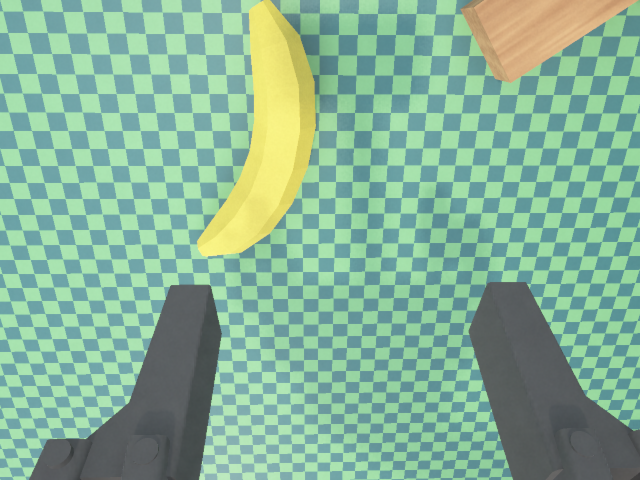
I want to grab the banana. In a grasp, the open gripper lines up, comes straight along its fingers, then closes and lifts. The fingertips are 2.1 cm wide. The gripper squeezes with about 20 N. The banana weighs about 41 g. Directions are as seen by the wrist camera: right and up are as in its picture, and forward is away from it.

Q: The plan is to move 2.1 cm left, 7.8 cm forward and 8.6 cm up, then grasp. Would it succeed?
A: Yes

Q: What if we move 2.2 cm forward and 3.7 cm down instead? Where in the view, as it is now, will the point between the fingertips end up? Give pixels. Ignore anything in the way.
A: (343, 421)

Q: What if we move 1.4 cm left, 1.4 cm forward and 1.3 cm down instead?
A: (297, 348)
